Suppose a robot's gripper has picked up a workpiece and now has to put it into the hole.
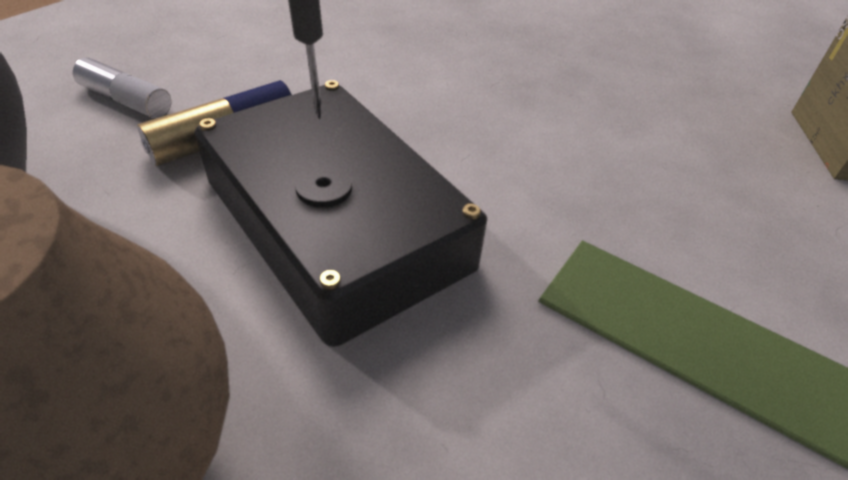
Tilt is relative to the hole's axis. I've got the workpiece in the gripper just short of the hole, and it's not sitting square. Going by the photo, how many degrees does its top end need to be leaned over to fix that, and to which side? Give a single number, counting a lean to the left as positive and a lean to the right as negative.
-2°
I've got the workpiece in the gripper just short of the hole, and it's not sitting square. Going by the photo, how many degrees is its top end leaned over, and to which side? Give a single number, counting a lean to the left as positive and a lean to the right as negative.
2°
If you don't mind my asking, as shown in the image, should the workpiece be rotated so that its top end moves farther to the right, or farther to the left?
Its top end should move 2° farther to the right.
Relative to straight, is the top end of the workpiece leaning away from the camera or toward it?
It leans 7 degrees toward the camera.
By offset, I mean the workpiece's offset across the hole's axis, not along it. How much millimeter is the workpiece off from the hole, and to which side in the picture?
0.7 mm to the right
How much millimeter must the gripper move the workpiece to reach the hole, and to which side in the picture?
0.7 mm to the left
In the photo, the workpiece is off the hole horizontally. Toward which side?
The right side
